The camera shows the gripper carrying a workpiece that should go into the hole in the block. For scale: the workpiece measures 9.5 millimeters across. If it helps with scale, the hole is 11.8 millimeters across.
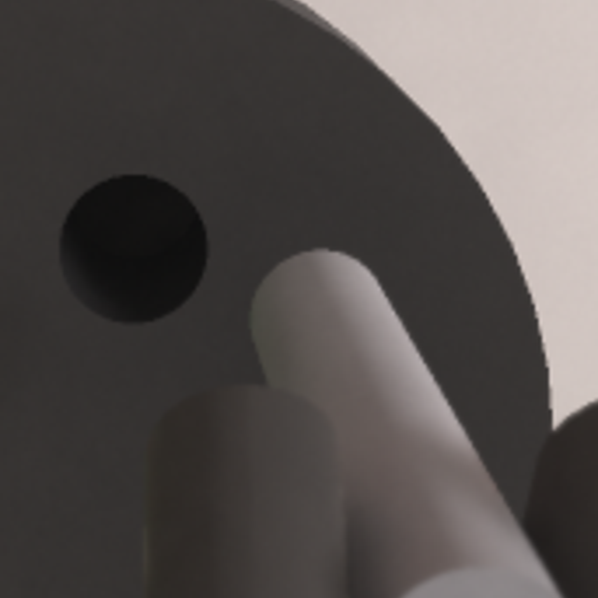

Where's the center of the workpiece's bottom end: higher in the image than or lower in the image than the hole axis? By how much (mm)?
1.1 mm lower
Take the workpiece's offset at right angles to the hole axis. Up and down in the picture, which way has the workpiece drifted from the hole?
Down
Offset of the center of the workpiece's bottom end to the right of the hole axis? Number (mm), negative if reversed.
13.1
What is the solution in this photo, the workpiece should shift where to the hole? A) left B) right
A
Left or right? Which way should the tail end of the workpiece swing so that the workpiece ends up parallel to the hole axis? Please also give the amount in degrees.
3° left
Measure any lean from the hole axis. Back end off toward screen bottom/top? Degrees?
Toward screen bottom, 3°
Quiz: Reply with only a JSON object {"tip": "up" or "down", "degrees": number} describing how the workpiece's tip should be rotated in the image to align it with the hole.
{"tip": "down", "degrees": 3}
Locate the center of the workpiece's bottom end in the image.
(317, 317)
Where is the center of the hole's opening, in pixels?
(133, 250)
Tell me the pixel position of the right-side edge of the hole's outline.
(207, 250)
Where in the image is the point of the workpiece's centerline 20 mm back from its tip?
(355, 401)
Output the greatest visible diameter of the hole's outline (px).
150
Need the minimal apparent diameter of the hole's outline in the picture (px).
147
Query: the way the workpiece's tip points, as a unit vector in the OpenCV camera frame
[0.00, -0.41, 0.91]
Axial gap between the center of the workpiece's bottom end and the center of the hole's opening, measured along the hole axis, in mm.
Hard to tell when looking along the axis: probably 7 to 25 mm. A look from the side would help.
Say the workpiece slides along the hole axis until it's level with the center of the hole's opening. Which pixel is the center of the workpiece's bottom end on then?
(298, 265)
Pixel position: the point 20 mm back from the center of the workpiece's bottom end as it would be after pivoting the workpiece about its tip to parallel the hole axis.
(342, 385)
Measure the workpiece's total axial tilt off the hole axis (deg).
4
